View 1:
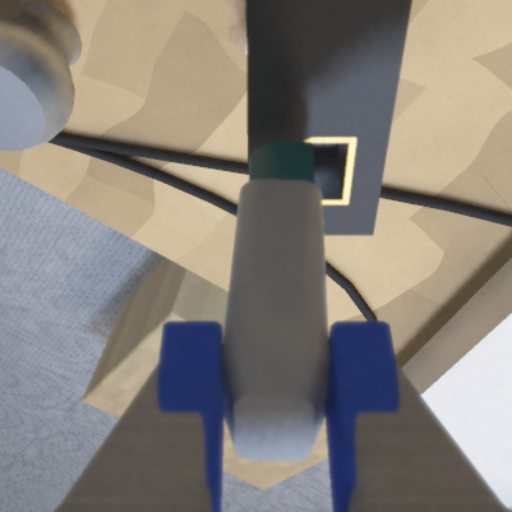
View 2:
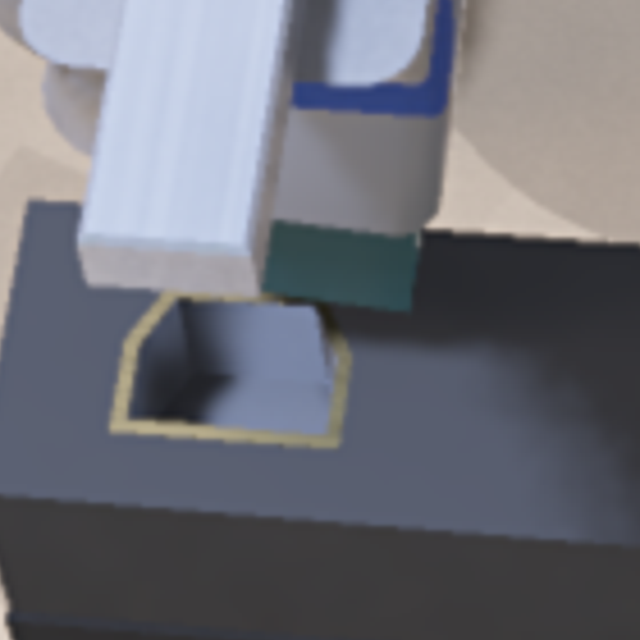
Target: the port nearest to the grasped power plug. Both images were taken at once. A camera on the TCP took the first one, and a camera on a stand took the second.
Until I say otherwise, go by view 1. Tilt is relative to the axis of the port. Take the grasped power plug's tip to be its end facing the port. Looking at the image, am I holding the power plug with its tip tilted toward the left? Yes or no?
No
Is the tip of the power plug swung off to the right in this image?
Yes.
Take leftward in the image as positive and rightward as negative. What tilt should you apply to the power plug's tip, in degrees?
2°
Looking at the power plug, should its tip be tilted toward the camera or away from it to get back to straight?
toward
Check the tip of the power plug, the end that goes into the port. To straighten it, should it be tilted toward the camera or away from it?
Toward the camera
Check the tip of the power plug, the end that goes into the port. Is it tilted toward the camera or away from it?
Away from it
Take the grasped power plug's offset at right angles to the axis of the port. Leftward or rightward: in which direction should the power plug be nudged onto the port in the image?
Rightward
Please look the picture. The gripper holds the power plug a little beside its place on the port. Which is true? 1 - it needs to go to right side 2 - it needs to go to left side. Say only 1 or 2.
1
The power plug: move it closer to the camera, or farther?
Farther
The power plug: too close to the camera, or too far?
Too close
